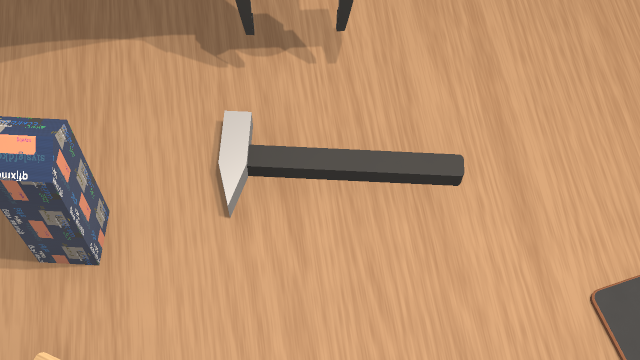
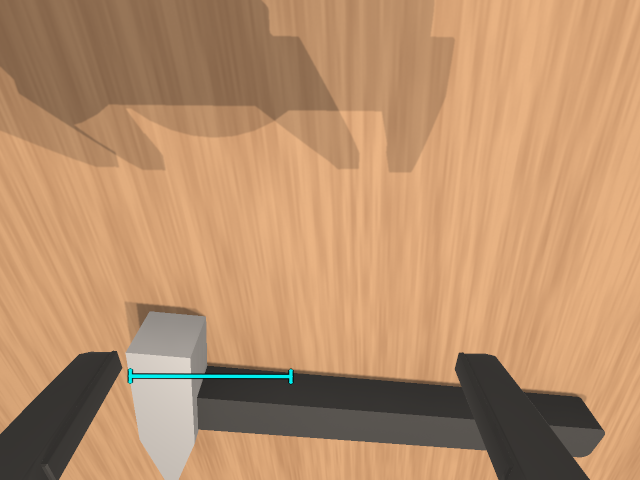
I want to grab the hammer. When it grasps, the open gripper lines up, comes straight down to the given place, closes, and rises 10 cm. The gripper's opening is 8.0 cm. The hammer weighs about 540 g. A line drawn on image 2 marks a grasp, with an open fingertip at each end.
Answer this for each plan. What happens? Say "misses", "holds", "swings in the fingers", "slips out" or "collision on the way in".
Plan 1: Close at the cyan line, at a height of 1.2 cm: holds
